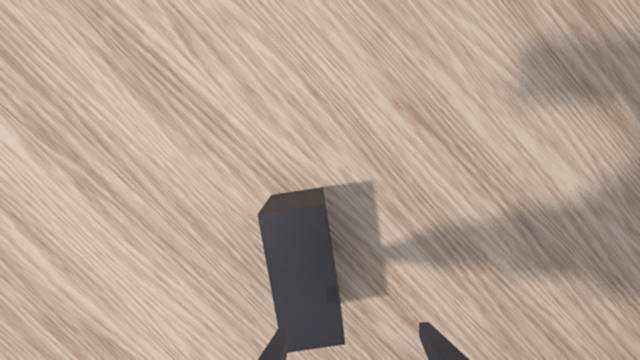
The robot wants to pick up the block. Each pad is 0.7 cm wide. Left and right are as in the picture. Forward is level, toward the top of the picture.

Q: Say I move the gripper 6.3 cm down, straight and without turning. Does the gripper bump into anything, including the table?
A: Yes
